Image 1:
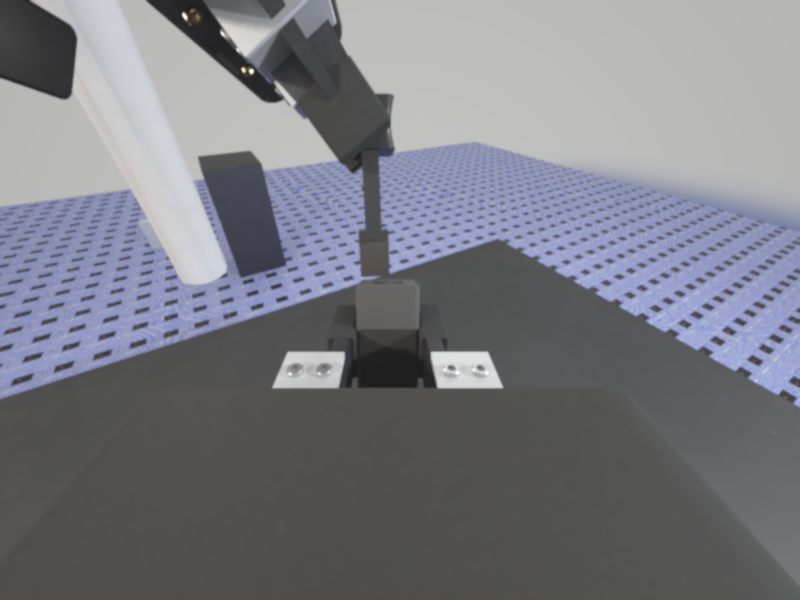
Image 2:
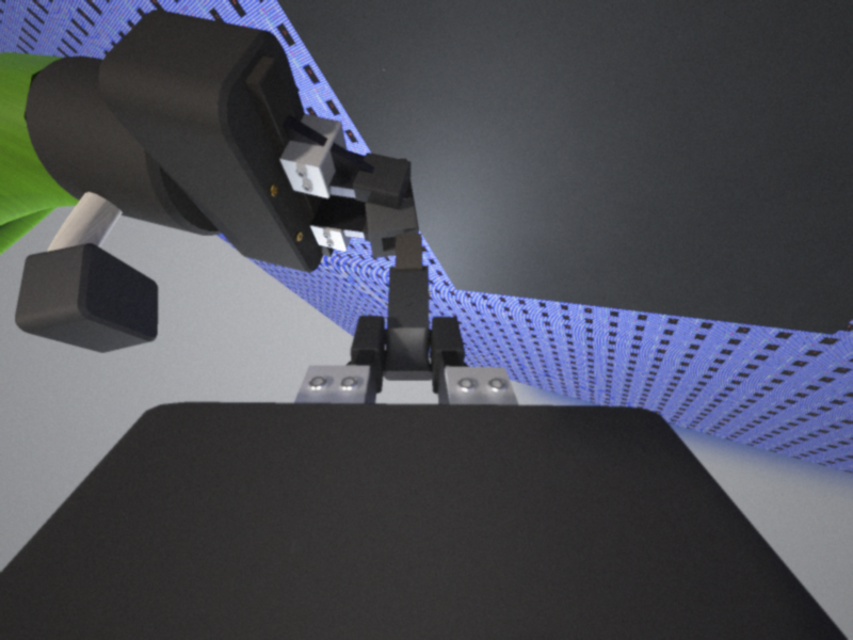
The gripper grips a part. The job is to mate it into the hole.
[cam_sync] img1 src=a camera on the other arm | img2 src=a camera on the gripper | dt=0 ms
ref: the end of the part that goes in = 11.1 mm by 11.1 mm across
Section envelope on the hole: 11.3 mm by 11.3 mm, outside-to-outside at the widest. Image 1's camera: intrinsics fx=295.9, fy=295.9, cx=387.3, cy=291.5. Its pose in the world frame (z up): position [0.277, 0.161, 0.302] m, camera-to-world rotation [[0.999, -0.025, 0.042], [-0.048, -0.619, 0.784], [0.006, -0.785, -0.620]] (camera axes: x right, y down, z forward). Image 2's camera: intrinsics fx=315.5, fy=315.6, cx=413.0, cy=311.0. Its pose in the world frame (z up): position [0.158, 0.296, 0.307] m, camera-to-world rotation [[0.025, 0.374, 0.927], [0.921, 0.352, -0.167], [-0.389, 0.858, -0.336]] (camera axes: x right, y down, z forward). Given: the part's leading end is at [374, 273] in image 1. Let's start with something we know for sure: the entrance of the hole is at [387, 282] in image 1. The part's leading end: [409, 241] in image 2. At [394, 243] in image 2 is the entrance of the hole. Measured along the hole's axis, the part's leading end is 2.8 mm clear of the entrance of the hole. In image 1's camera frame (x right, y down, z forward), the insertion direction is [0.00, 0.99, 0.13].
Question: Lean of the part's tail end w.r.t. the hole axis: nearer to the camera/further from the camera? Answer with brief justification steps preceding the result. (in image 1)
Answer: If it were straight, the part would be seen about 86° from end-on
It's seen about 78° from end-on
Its tail end leans 86 - 78 = 8° nearer to the camera, so its tip points further from the camera
So: nearer

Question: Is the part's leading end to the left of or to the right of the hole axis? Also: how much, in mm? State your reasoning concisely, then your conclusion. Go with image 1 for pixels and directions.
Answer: Tip at [374, 273], hole at [387, 282]
Gap along the axis ≈ 2.8 mm
Pushed straight in, it lands at [375, 280]
Its miss has a component of 12.7 px to the left
Scale that way ≈ 2.54 px/mm
Offset = 12.7 / 2.54 = 5.0 mm
So: left, 5.0 mm

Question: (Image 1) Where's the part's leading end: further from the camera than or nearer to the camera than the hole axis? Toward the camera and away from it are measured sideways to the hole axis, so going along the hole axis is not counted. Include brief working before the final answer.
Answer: Image 1: tip at [374, 273], hole at [387, 282]
Image 2: tip at [409, 241], hole at [394, 243]
Let g be the gap along the axis, d the offset away from image 1's camera, and s the offset to the right in image 1
s ≈ -5.0 mm
In image 1 it looks 3.5 mm out along the axis: 0.99 g + 0.1 d = 3.5
In image 2 it looks 6.9 mm across the axis (right is positive): 1.0 d - 0.02 s = 6.9
Solving: g = 2.8 mm, d = 6.8 mm
So: further

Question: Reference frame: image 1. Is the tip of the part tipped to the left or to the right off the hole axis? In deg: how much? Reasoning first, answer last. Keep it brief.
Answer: Tip at [374, 273]
30 mm back along its center line: [371, 195]
If it were straight, that would be at [374, 196]
The difference has a component of 2.8 px to the left
At about 2.61 px/mm, that's 2.8 / 2.61 = 1.1 mm
Its tail end leans asin(1.1 / 30) = 2° that way, so its tip points to the right
So: right, 2 deg
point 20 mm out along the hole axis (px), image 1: [387, 229]
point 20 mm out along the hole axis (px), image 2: [399, 282]
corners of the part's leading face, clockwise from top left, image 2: [396, 234], [421, 233], [421, 247], [399, 248]
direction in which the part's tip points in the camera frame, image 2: [0.01, -0.92, 0.39]
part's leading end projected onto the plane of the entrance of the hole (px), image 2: [408, 235]
